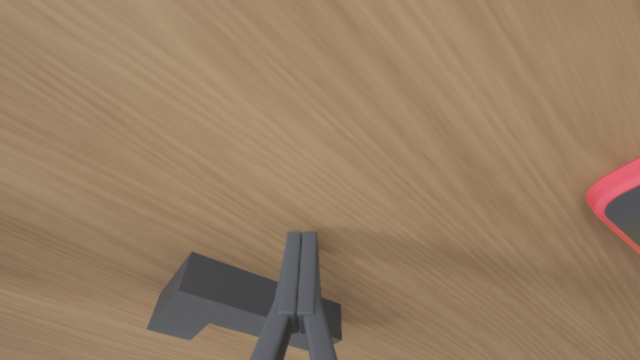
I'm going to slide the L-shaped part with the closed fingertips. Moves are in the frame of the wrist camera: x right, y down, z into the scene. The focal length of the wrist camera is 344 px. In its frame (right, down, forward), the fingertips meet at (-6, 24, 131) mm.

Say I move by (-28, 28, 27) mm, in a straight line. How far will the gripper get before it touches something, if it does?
About 29 mm

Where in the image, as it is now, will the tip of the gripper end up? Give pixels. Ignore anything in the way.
(244, 292)
